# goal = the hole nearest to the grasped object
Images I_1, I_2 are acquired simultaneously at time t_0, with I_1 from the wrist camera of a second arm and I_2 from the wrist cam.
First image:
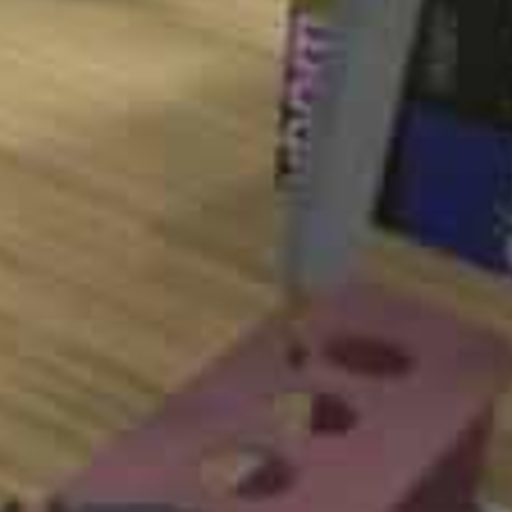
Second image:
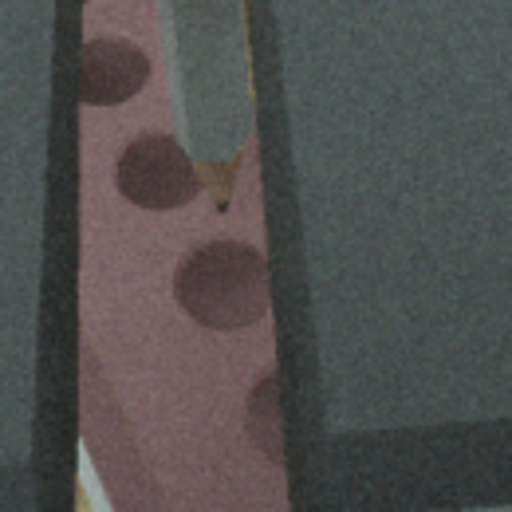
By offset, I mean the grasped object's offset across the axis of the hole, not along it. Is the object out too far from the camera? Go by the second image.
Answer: Yes
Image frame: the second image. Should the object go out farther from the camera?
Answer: No
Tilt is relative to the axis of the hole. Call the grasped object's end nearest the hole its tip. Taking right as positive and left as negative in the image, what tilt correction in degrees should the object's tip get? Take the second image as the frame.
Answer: -4°
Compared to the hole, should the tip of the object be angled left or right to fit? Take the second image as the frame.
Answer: Left.
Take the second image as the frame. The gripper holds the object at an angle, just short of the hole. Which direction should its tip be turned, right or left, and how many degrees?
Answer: Left, 4 degrees
